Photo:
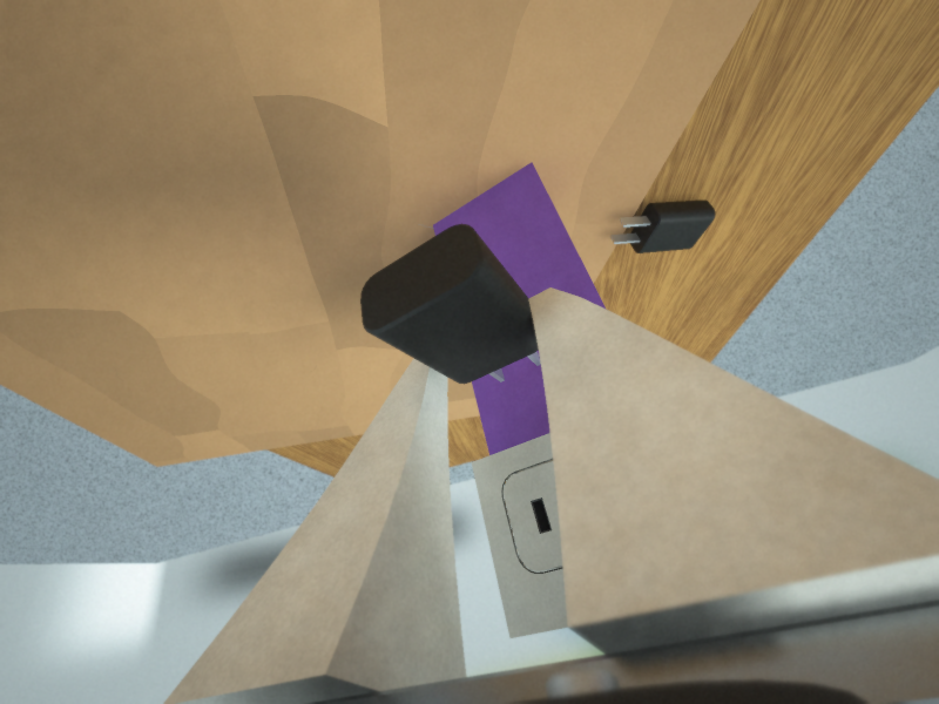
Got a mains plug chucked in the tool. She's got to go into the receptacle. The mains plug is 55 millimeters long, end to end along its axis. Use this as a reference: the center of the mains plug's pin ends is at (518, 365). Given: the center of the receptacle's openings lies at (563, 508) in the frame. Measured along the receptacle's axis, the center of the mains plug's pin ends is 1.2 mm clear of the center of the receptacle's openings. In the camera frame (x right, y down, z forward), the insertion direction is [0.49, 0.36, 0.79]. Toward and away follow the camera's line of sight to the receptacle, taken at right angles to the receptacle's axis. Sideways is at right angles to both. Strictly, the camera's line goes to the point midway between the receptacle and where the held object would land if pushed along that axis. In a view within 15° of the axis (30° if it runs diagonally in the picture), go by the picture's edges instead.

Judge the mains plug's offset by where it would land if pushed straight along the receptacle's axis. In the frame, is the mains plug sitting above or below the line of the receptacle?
Above
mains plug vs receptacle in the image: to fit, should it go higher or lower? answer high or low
low
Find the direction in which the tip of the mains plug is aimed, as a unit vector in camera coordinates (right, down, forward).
[0.49, 0.36, 0.79]
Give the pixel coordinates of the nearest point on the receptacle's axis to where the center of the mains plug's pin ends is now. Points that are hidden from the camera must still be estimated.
(561, 508)
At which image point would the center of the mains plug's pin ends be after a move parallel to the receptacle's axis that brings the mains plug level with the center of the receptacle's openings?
(520, 366)
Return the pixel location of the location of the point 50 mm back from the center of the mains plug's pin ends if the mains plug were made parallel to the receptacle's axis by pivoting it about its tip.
(427, 288)
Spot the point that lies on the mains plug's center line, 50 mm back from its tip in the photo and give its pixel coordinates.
(427, 288)
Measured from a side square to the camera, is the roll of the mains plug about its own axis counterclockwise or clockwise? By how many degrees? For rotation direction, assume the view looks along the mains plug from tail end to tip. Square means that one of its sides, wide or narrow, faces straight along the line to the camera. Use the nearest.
clockwise, 28 degrees
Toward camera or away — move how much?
31.0 mm toward the camera.
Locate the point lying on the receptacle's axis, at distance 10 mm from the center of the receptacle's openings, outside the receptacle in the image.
(550, 507)
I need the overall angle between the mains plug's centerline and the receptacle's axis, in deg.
0 degrees
